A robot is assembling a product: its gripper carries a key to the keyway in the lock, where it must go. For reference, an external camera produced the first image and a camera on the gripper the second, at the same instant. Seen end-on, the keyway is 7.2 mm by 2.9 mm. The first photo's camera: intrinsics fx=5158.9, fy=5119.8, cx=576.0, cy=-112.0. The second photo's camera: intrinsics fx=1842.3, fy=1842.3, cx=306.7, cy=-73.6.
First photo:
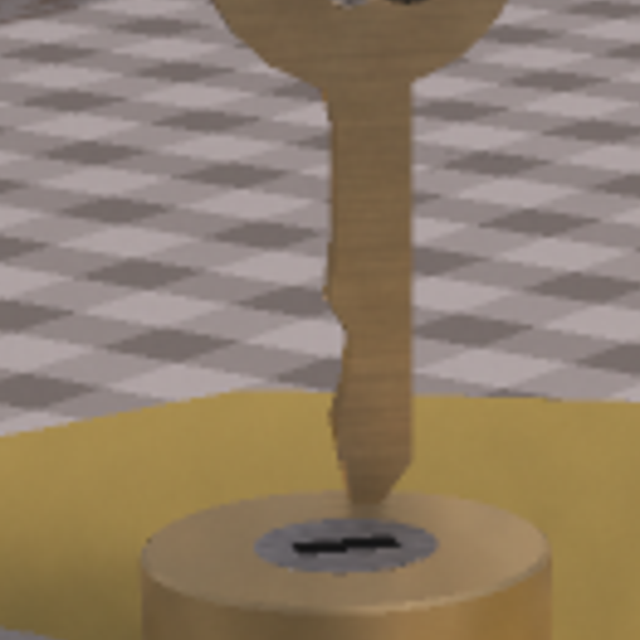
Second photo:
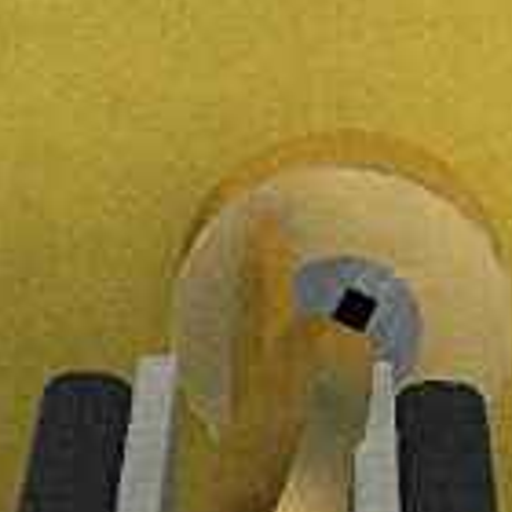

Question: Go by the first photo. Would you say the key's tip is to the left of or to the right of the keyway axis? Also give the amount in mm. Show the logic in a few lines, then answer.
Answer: Tip at (363,499), keyway at (346,545)
Gap along the axis ≈ 0.4 mm
Pushed straight in, it lands at (363,505)
Its miss has a component of 18.4 px to the right
Scale that way ≈ 14.54 px/mm
Offset = 18.4 / 14.54 = 1.3 mm
Answer: 1.3 mm right
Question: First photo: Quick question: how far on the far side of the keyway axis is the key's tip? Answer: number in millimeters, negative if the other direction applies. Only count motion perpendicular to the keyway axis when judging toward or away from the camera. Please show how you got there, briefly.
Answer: The first photo: tip at (363,499), keyway at (346,545)
The second photo: tip at (258,249), keyway at (343,331)
Let g be the gap along the axis, d the offset away from the first photo's camera, and s the offset to the right in the first photo
s ≈ 1.3 mm
In the first photo it looks 3.2 mm out along the axis: 0.96 g + 0.29 d = 3.2
In the second photo it looks -6.5 mm across the axis (right is positive): -0.76 d + 0.65 s = -6.5
Solving: g = 0.4 mm, d = 9.7 mm
Answer: 9.7
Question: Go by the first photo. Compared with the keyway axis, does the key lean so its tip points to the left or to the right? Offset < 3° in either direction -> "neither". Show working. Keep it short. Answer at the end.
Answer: Tip at (363,499)
30 mm back along its center line: (361,84)
If it were straight, that would be at (358,81)
The difference has a component of 3.3 px to the right
At about 14.57 px/mm, that's 3.3 / 14.57 = 0.2 mm
Its tail end leans asin(0.2 / 30) = 0° that way
Answer: neither
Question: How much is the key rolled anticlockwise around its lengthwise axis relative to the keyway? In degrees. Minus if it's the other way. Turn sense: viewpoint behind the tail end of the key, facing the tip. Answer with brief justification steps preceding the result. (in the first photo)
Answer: Across its tip, its midline runs from (349,500) to (377,498)
Matched to the keyway, that would run from (349,500) to (377,498)
So it's rolled about 0°
Answer: 0
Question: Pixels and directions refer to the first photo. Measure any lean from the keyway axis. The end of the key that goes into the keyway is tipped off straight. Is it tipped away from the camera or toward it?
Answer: away
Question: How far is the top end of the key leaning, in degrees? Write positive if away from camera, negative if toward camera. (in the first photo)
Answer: -2°
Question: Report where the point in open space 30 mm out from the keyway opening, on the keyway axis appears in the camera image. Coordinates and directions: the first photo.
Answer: (340,117)
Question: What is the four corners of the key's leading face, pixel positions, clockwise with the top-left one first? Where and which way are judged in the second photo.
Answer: (250,233), (276,244), (266,266), (239,254)
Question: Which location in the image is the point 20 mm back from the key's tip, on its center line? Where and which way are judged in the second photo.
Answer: (259,355)
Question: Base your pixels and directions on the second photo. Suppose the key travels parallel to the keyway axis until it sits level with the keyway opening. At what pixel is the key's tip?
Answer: (258,248)
